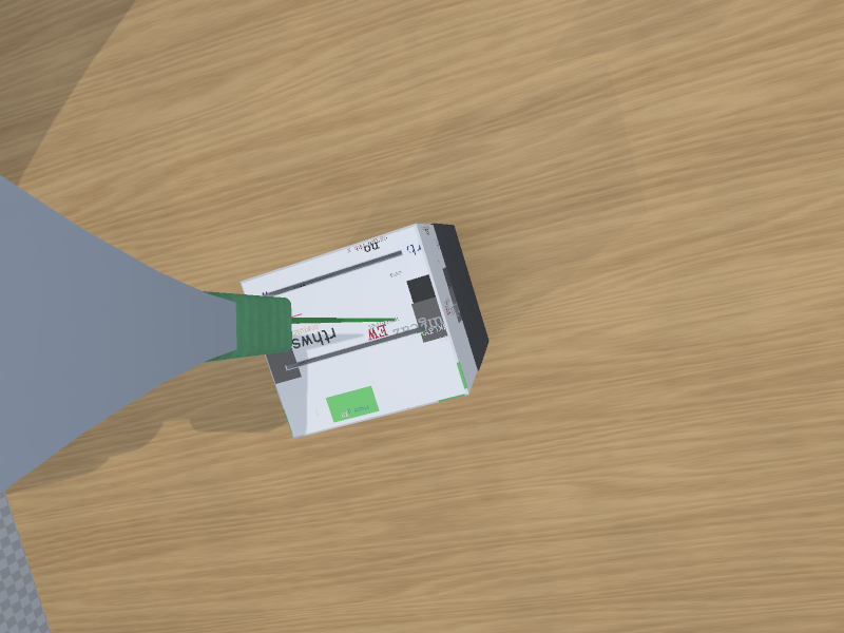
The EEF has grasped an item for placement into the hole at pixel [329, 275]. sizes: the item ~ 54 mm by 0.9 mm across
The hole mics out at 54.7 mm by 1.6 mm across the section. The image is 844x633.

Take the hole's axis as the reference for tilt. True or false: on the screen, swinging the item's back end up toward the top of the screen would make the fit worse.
True
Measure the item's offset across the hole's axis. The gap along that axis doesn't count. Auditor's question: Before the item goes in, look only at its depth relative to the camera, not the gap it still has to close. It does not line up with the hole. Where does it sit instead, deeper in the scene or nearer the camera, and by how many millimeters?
Nearer the camera, 4 mm
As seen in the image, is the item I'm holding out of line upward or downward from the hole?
downward
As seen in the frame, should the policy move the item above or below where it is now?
Above
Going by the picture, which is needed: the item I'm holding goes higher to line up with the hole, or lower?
higher
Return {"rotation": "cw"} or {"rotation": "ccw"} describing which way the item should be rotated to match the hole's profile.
{"rotation": "ccw"}
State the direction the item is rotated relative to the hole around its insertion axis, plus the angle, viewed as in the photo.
clockwise, 14.3°
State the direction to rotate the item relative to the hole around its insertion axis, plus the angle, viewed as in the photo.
counterclockwise, 14.3°
